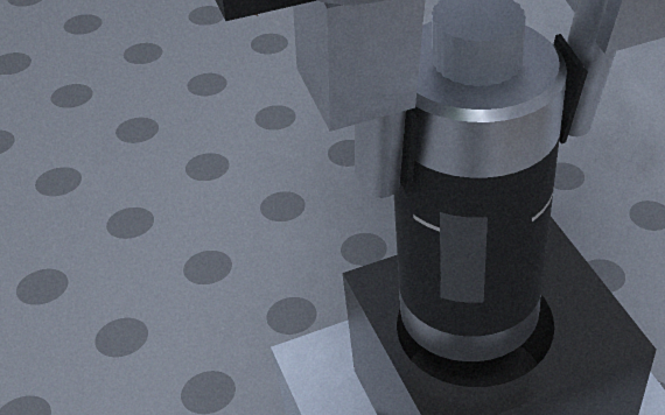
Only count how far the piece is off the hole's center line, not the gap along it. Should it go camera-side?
Yes.
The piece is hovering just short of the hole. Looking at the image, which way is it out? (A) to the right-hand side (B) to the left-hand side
B
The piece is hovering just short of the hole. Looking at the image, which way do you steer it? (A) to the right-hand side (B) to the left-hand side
A
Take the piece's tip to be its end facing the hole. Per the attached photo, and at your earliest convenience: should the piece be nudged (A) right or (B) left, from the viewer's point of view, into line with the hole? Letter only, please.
A
